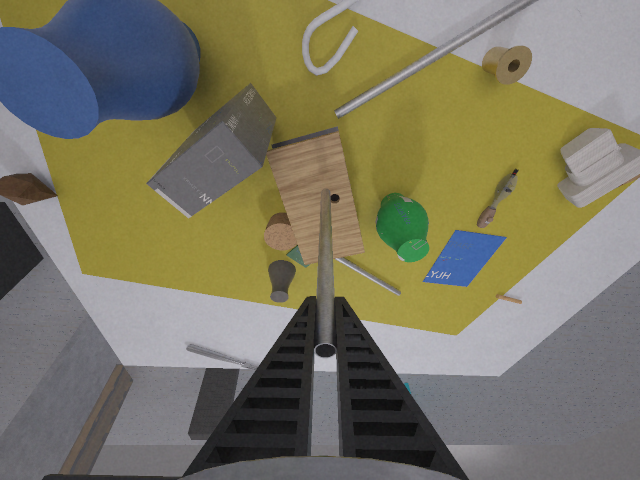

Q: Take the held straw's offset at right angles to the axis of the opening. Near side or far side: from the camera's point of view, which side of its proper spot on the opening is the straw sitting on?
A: Near side
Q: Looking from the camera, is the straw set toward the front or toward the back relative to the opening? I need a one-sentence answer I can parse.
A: It is set toward the front.
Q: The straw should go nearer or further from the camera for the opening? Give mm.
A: Further, 9 mm.
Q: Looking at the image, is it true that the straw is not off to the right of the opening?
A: Yes
